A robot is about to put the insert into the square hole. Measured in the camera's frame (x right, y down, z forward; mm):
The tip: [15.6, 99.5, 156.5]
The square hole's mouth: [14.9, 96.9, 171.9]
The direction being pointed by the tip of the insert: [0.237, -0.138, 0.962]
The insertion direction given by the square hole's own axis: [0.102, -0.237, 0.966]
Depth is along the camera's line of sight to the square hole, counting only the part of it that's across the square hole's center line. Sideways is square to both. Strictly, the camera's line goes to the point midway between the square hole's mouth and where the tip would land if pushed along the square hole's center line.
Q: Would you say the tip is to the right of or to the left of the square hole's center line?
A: right
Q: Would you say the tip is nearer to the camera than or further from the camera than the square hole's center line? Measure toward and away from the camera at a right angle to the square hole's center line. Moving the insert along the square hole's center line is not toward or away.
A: nearer
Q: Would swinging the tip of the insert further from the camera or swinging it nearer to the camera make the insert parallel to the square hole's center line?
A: nearer
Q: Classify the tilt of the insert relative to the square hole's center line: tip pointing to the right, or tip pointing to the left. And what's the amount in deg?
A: 8° right
